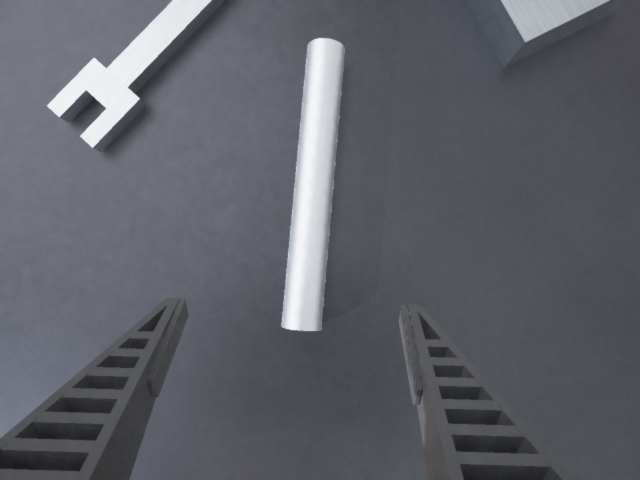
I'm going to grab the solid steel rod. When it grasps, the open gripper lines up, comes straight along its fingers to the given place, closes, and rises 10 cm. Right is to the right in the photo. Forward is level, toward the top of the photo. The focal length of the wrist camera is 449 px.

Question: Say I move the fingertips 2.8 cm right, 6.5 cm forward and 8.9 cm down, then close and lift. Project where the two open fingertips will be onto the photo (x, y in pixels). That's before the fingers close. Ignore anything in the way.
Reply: (289, 178) and (420, 181)

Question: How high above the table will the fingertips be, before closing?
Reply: 0.8 cm

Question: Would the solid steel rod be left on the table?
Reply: No.

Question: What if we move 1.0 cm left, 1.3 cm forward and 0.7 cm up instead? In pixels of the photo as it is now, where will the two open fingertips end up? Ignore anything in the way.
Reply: (151, 268) and (370, 274)

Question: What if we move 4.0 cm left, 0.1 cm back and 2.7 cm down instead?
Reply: (108, 306) and (288, 311)
